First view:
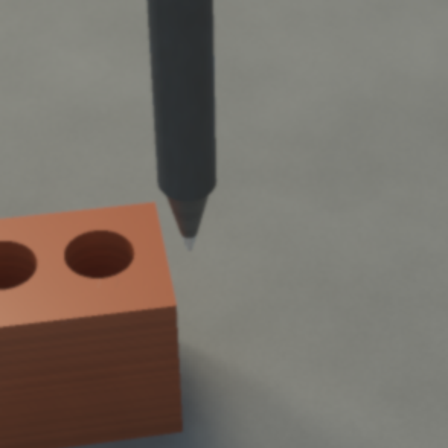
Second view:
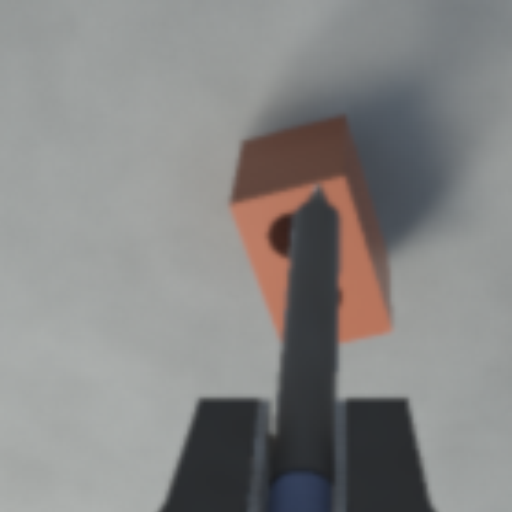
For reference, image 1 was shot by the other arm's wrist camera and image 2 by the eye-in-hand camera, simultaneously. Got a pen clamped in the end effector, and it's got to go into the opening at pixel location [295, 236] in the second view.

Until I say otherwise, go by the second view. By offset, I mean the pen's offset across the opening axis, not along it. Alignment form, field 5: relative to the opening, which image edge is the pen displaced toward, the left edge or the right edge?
Right edge
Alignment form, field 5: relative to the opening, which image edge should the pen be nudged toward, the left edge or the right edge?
Left edge
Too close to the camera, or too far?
Too close.
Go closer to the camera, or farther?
Farther.
